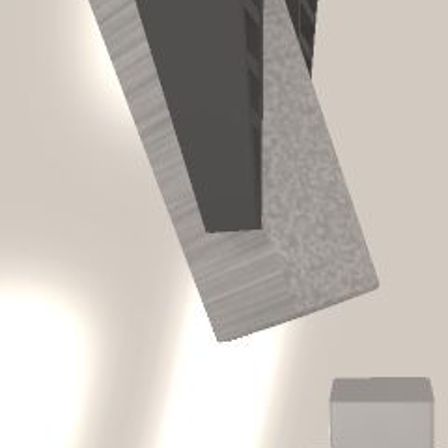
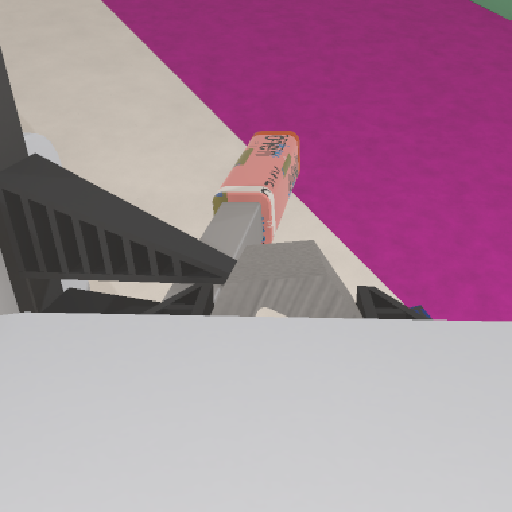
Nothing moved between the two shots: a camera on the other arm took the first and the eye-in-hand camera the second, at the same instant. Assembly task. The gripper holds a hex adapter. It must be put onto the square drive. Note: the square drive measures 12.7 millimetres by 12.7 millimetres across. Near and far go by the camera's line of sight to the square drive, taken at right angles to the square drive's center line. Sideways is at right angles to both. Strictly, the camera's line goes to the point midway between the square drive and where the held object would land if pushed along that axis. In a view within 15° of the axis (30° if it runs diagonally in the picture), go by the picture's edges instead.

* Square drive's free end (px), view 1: [381, 389]
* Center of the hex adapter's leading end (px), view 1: [301, 315]
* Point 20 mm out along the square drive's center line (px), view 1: [381, 223]
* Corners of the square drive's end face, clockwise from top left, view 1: [333, 377], [429, 377], [434, 402], [328, 402]
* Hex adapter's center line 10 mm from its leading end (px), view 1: [278, 249]
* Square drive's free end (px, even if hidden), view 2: [187, 329]
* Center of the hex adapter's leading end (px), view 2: [284, 299]
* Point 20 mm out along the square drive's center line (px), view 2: [161, 380]
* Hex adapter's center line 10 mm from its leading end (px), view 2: [284, 308]
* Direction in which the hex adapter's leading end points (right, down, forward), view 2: [0.01, -0.22, 0.98]
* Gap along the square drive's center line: 5.1 mm
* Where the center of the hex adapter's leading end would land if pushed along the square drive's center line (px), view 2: [288, 288]
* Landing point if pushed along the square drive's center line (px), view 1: [302, 349]
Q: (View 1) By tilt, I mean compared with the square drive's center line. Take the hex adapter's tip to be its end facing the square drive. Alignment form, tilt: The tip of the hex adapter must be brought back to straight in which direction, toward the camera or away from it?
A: The tip must be brought back 10.2° away from the camera.
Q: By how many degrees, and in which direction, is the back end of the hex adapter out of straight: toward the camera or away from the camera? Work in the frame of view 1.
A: 10.2°, away from the camera
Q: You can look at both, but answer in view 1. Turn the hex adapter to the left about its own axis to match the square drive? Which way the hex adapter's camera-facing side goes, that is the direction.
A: No
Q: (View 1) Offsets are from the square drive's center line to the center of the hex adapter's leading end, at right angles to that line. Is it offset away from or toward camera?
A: Away
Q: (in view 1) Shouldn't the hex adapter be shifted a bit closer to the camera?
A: Yes
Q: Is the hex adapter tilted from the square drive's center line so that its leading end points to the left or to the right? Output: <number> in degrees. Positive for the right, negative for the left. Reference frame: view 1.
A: 18.4
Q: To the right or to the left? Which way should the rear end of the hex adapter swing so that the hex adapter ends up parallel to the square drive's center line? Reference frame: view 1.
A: Right
